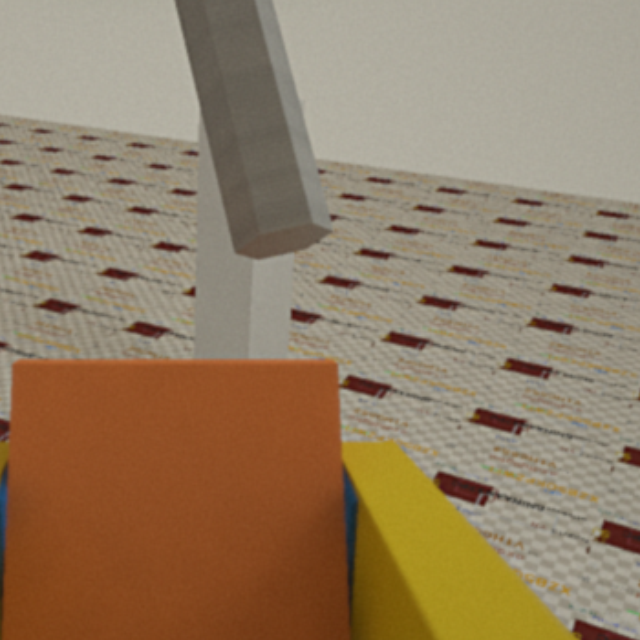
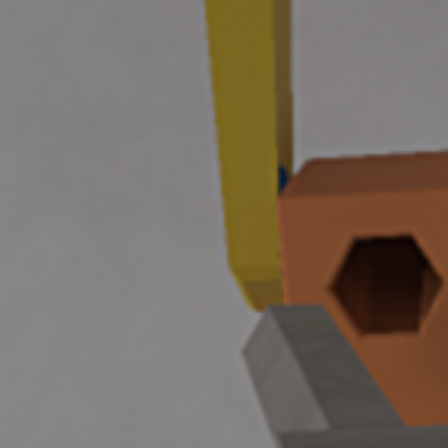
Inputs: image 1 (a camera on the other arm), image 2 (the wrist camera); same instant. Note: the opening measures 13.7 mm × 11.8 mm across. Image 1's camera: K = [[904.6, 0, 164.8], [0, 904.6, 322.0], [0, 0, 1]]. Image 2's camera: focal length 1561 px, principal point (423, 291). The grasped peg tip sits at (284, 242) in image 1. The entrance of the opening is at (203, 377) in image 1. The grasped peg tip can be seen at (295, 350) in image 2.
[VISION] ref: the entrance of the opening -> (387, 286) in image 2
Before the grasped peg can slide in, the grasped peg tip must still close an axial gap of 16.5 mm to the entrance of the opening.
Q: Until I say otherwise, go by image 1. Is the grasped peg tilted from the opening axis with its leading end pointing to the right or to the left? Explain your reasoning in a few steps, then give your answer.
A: Leading end at (284, 242)
20 mm back along its center line: (245, 87)
If it were straight, that would be at (279, 84)
The difference has a component of 34.1 px to the left
At about 8.32 px/mm, that's 34.1 / 8.32 = 4.1 mm
Its tail end leans asin(4.1 / 20) = 12° that way, so its leading end points to the right
So: Right
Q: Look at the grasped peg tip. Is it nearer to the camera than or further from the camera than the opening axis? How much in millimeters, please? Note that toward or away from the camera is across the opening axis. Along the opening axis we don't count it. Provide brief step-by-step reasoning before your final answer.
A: Leading end at (284, 242), opening at (203, 377)
Gap along the axis ≈ 16.5 mm
Pushed straight in, it lands at (288, 382)
Its miss has a component of 6.2 px further from the camera
Scale that way ≈ 1.49 px/mm
Offset = 6.2 / 1.49 = 4.2 mm
So: 4.2 mm further
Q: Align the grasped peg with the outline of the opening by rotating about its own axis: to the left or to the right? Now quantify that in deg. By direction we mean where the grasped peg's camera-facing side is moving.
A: 4° right
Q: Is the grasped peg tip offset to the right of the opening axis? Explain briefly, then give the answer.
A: Leading end at (284, 242), opening at (203, 377)
Gap along the axis ≈ 16.5 mm
Pushed straight in, it lands at (288, 382)
Its miss has a component of 85.1 px to the right
Scale that way ≈ 9.12 px/mm
Offset = 85.1 / 9.12 = 9.3 mm
So: Yes
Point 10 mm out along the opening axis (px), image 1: (202, 288)
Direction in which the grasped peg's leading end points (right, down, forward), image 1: [0.21, 0.95, -0.22]
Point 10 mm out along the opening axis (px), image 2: (383, 303)
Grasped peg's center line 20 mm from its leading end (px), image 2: (318, 394)
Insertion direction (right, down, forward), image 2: [0.01, -0.20, 0.98]
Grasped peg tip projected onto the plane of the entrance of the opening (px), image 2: (308, 318)
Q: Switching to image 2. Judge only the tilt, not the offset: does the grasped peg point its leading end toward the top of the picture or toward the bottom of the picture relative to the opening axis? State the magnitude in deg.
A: 1° down
